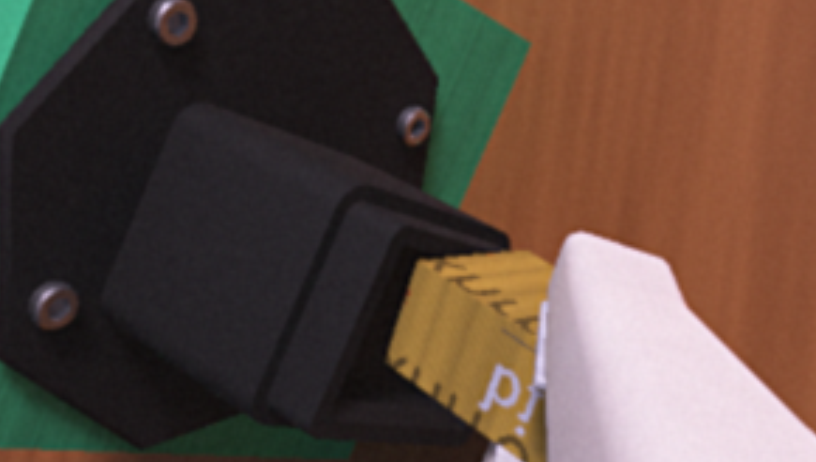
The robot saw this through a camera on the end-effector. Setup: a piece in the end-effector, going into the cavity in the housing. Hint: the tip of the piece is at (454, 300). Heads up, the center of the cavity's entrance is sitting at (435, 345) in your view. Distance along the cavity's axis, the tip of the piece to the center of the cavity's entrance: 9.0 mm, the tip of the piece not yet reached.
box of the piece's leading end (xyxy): [388, 253, 515, 350]
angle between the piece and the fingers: 52 deg
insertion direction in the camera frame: [-0.78, -0.39, 0.48]
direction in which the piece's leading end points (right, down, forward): [-0.75, -0.47, 0.47]
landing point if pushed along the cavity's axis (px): (395, 268)
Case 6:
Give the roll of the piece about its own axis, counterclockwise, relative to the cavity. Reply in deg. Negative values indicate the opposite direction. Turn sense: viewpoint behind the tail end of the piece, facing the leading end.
15
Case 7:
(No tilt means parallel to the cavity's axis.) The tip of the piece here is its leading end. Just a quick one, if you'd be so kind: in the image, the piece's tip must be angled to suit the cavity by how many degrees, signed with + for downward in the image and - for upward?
+5°
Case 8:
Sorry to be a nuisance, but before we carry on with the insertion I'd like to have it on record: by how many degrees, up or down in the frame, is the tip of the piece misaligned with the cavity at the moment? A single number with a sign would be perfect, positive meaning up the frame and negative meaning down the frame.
+5°
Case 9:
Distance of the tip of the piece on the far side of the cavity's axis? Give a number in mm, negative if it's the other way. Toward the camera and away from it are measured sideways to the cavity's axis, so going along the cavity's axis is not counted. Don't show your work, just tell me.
-15
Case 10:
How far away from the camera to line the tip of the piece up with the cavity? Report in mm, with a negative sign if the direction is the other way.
15
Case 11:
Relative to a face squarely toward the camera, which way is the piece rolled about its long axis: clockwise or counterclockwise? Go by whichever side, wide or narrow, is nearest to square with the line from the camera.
counterclockwise
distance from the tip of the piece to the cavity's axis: 16 mm
